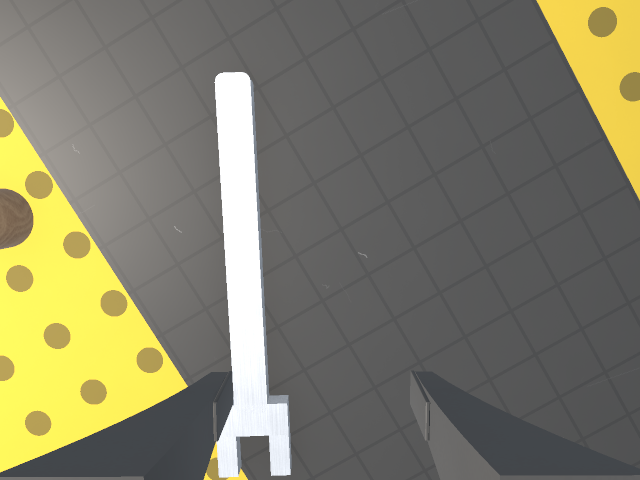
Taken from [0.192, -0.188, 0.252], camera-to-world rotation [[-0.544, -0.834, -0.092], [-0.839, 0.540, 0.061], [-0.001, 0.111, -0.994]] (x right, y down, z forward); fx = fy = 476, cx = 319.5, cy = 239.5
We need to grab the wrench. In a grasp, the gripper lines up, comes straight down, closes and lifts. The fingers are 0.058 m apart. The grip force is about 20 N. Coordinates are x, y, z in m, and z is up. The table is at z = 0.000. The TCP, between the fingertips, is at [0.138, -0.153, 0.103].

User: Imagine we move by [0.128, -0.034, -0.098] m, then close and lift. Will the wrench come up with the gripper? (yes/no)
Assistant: no

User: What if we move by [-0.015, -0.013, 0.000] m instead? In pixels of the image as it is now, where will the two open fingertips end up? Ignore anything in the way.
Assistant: [290, 402] and [467, 401]

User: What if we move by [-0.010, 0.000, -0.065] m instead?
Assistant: [270, 346] and [395, 346]

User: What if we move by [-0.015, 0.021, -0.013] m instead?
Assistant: [214, 435] and [374, 435]

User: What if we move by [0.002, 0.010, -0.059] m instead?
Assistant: [236, 341] and [365, 340]
